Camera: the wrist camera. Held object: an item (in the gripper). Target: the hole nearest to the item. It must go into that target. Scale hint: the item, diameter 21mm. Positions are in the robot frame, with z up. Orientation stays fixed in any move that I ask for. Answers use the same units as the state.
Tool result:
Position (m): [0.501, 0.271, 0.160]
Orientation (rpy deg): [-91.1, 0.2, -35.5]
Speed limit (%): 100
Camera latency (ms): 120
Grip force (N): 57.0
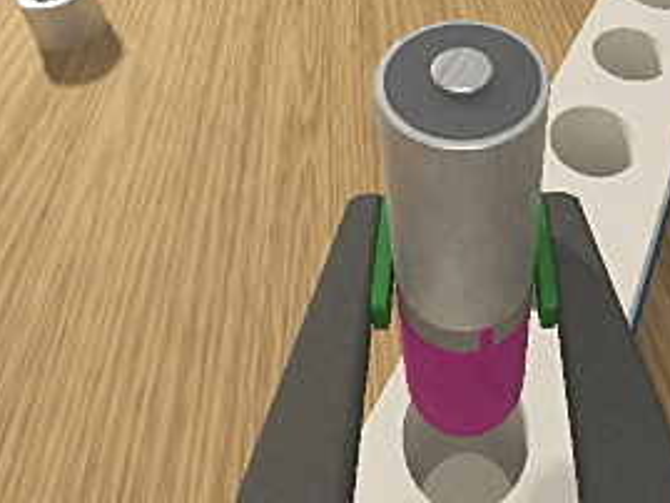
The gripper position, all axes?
[0.501, 0.271, 0.160]
